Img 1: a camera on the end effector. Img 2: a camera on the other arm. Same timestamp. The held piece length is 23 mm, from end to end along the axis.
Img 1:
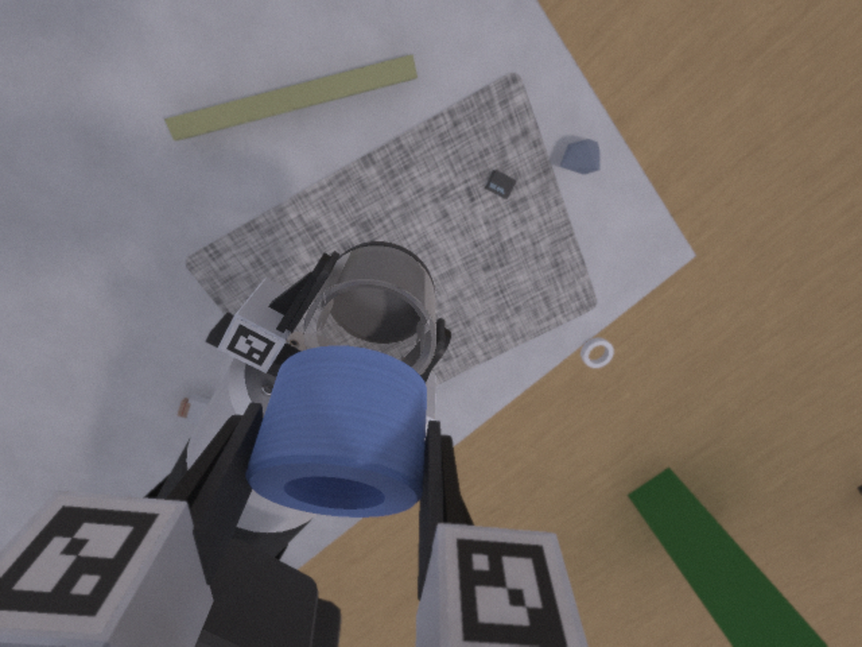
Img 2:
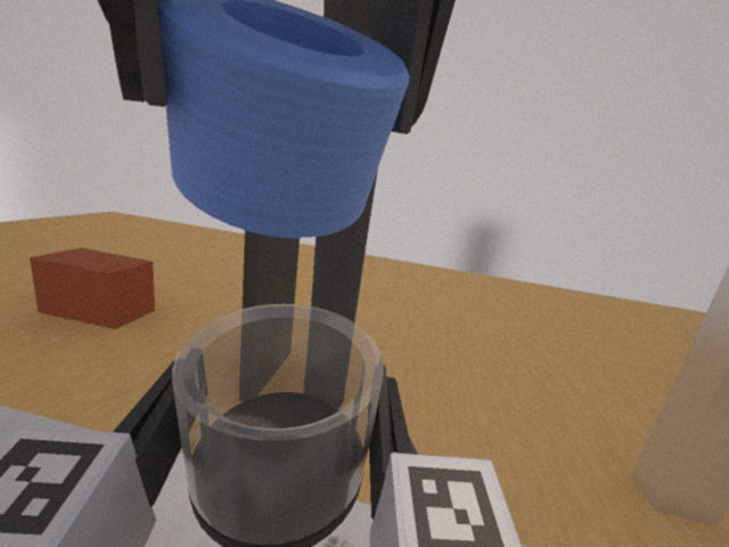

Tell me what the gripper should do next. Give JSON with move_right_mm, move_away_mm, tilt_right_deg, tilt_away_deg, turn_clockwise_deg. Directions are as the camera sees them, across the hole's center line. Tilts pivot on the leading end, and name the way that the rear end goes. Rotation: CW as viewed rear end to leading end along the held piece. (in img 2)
{"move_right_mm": 2.5, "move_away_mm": -7.6, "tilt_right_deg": -6, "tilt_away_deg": 19, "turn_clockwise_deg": 0}

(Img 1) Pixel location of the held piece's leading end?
(353, 390)

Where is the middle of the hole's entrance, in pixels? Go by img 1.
(370, 340)

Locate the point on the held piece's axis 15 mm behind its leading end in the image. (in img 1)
(342, 454)

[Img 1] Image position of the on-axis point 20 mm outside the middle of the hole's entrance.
(360, 381)

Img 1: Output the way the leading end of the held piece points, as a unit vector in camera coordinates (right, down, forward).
[0.05, -0.78, 0.63]

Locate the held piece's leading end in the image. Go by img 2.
(276, 177)

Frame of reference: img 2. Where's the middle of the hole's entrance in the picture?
(284, 353)

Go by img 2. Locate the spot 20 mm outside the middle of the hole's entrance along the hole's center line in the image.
(288, 263)

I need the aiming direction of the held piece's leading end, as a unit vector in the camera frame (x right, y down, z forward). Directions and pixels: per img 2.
[-0.28, 0.69, 0.67]

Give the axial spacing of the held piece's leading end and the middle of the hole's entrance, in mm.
33.4 mm

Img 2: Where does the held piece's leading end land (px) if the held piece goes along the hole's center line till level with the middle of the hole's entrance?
(273, 332)

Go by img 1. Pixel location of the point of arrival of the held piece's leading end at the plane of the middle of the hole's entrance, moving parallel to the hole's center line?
(371, 318)
